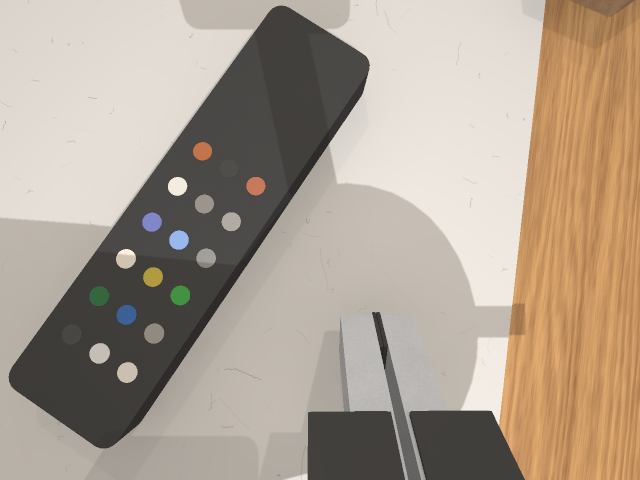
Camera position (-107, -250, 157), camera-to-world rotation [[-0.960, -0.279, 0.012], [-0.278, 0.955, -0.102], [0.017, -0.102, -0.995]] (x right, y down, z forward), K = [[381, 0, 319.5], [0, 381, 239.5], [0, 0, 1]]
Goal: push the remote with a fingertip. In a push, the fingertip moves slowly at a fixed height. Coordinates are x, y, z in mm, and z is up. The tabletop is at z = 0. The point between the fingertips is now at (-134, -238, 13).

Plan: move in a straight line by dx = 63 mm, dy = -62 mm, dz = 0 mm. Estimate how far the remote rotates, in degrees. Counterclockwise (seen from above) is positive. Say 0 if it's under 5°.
22
